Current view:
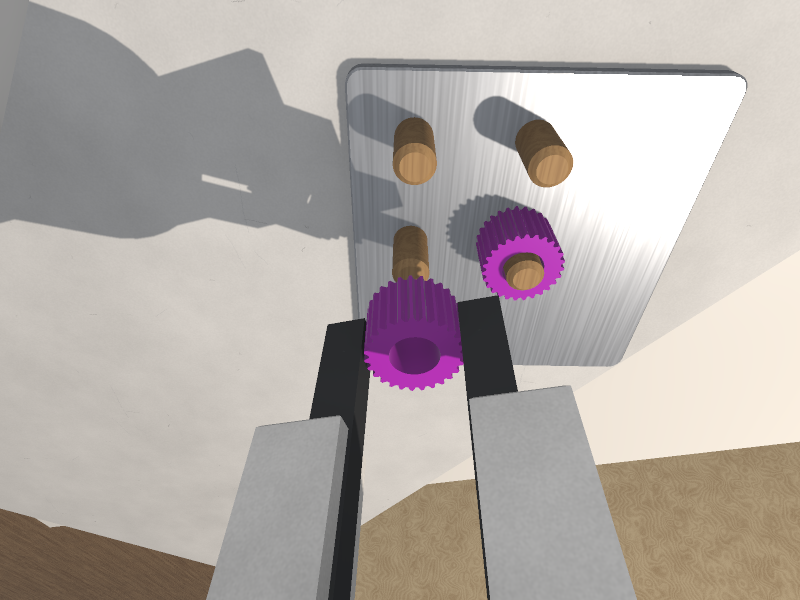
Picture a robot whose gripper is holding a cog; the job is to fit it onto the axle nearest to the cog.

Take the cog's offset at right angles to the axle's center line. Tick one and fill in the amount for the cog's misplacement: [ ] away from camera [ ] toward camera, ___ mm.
Away from camera, 1.0 mm
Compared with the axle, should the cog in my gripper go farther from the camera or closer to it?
It should go closer to the camera.
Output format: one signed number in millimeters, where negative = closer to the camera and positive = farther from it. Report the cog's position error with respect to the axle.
1.0
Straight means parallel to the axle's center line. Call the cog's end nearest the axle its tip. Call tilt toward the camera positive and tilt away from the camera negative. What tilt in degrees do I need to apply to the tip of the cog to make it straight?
+2.5°
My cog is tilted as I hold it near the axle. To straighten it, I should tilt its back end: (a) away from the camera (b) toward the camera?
a
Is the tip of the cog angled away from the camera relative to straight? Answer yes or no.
yes
